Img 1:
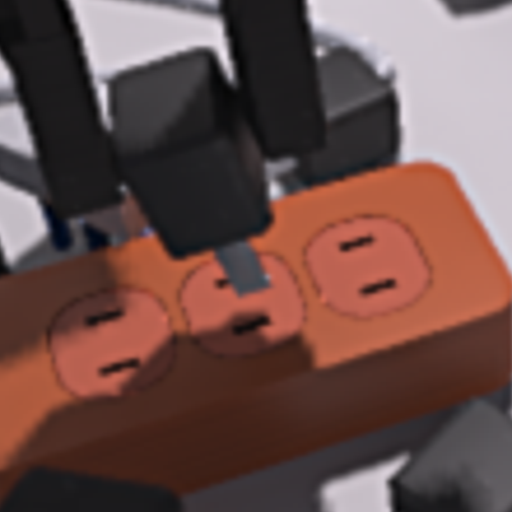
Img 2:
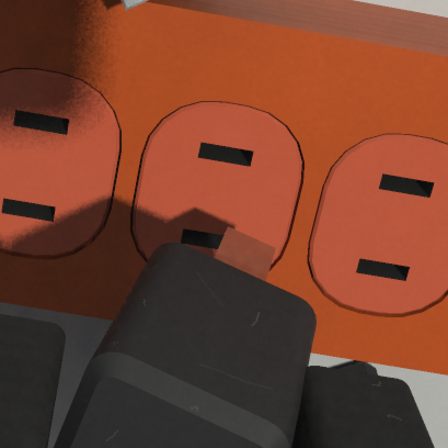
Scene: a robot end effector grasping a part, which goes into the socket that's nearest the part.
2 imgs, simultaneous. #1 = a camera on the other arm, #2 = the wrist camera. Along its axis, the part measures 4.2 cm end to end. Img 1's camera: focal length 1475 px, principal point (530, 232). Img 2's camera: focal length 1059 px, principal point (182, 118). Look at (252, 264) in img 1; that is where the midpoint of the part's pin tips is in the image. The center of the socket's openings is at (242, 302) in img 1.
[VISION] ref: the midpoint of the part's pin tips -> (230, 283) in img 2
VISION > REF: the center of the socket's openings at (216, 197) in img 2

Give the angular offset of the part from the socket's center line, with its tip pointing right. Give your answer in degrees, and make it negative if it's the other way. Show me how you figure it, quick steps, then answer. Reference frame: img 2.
Tip at (230, 283)
30 mm back along its center line: (176, 424)
If it were straight, that would be at (242, 437)
The difference has a component of 64.5 px left
At about 10.39 px/mm, that's 64.5 / 10.39 = 6.2 mm
Its rear end leans asin(6.2 / 30) = 12° that way, so its tip points right
So: 12

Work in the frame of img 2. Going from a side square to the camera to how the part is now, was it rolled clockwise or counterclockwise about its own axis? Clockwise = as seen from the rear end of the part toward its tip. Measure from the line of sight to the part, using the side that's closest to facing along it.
clockwise

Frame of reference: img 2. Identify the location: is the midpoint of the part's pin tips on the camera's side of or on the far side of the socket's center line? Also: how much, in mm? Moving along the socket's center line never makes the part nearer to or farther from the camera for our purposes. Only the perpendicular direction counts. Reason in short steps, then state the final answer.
Img 2: tip at (230, 283), socket at (216, 197)
Img 1: tip at (252, 264), socket at (242, 302)
Let g be the gap along the axis, d the offset away from img 2's camera, and s the offset to the right in img 2
s ≈ 1.1 mm
In img 2 it looks 10.5 mm out along the axis: 0.42 g + 0.91 d - 0.01 s = 10.5
In img 1 it looks 6.3 mm out along the axis: 0.7 g - 0.67 d + 0.26 s = 6.3
Solving: g = 13.6 mm, d = 5.3 mm
So: far side, 5.3 mm

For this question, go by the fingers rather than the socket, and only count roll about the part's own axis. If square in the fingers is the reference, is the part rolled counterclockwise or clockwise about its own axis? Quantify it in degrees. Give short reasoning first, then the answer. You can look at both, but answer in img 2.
Across its tip, its midline runs from (207, 272) to (254, 294)
Square in the fingers, that would run from (206, 276) to (255, 290)
So it's rolled about 10° clockwise
So: clockwise, 10°

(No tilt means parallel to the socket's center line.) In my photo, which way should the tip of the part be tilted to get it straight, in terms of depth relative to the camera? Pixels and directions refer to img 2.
Toward the camera

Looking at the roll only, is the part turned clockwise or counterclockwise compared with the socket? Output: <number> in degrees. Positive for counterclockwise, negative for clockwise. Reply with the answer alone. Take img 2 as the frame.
-10

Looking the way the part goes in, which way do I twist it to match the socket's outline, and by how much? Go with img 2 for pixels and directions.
Counterclockwise, 10°

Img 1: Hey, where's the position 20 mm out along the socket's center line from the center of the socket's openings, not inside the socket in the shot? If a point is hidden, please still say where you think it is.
(226, 225)

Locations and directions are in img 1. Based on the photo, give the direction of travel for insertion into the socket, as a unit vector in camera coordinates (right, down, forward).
[0.01, 0.71, 0.70]

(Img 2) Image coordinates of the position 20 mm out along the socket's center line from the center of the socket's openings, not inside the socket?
(220, 270)

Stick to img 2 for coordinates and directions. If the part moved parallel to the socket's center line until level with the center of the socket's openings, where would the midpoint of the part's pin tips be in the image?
(227, 233)

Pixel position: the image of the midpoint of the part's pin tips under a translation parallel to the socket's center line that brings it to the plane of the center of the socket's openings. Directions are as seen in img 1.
(262, 316)

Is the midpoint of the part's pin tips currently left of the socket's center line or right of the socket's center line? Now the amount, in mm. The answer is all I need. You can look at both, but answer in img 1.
right, 3.0 mm

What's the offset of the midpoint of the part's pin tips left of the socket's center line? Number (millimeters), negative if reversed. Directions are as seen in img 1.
-3.0

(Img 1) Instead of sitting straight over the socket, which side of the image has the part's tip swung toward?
Right

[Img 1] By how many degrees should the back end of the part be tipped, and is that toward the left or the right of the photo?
12°, toward the right.
